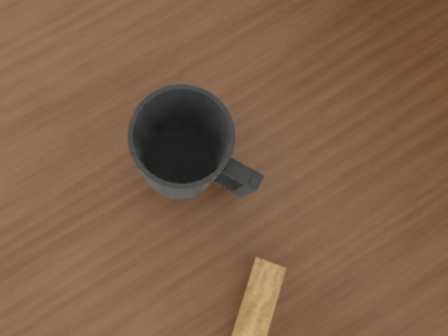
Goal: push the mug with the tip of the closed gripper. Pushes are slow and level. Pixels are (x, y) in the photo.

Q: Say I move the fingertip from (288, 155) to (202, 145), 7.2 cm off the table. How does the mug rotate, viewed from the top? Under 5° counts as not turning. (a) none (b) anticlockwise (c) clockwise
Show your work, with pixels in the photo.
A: In the photo, it goes mostly left.
The center of mass is at (186, 155). Projected to the push's height, it's at (188, 147).
The push's line passes through the center of mass.
Pushing left, through the center of mass, slides it with almost no turn.
Answer: a
